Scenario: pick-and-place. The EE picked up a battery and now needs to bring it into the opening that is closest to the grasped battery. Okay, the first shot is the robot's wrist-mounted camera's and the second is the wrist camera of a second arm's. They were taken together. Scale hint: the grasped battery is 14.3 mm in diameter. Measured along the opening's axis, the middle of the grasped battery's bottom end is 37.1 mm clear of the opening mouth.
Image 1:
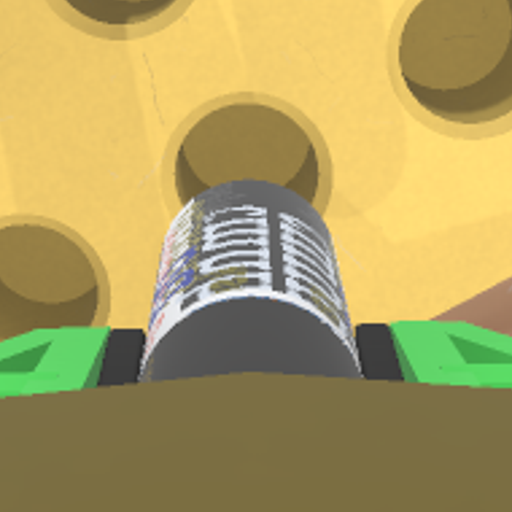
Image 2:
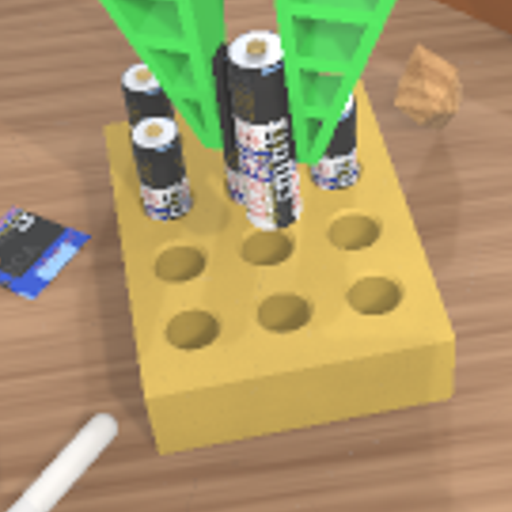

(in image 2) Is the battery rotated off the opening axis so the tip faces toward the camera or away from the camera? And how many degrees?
0°
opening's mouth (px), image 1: (246, 177)
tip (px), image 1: (248, 264)
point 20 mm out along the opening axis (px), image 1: (247, 223)
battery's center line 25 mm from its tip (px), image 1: (250, 361)
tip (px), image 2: (273, 211)
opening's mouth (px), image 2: (282, 309)
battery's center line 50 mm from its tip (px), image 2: (257, 49)
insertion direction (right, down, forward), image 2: [0.06, 0.60, 0.80]
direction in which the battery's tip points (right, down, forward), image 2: [0.06, 0.60, 0.80]
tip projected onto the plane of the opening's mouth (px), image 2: (283, 307)
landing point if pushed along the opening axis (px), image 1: (246, 169)
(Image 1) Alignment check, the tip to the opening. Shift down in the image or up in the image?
down
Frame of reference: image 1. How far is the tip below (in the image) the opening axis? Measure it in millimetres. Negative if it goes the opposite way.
-1
